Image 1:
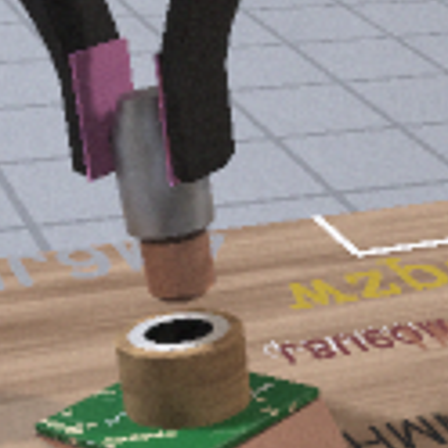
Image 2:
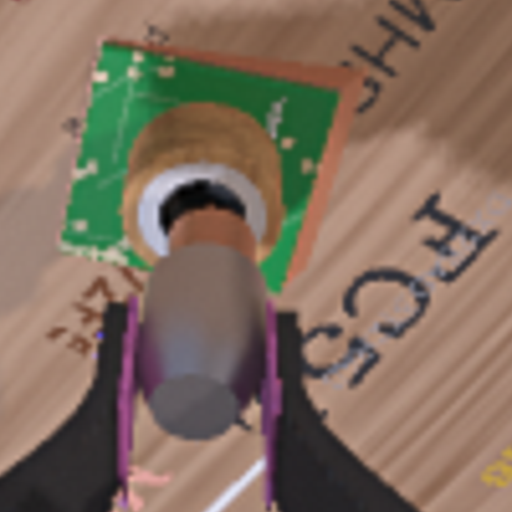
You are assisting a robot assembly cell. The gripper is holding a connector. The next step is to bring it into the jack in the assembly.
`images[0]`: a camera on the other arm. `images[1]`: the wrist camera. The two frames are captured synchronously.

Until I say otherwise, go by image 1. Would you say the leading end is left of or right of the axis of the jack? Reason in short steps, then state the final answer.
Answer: Leading end at (183, 294), jack at (178, 331)
Gap along the axis ≈ 7.3 mm
Pushed straight in, it lands at (188, 330)
Its miss has a component of 9.8 px right
Scale that way ≈ 5.25 px/mm
Offset = 9.8 / 5.25 = 1.9 mm
Answer: right
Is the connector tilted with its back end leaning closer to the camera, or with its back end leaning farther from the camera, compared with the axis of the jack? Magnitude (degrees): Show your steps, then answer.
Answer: If it were straight, the connector would be seen about 71° from end-on
It's seen about 72° from end-on
Its back end leans 72 - 71 = 1° farther from the camera, so its leading end points closer to the camera
Answer: farther, 1 degree
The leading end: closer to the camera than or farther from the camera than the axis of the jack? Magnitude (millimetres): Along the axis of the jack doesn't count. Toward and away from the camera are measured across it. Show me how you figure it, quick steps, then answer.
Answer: Image 1: leading end at (183, 294), jack at (178, 331)
Image 2: leading end at (213, 238), jack at (202, 217)
Let g be the gap along the axis, d the offset away from image 1's camera, and s the offset to the right in image 1
s ≈ 1.9 mm
In image 1 it looks 6.7 mm out along the axis: 0.94 g + 0.35 d = 6.7
In image 2 it looks 3.1 mm out along the axis: 0.52 g - 0.7 d - 0.49 s = 3.1
Solving: g = 7.3 mm, d = -0.4 mm
Answer: closer, 0.4 mm
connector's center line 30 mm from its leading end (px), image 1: (156, 139)
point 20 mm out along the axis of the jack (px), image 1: (165, 231)
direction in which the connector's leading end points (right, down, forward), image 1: [0.15, 0.91, 0.38]
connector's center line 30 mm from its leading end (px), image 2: (199, 364)
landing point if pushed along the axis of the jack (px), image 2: (213, 213)
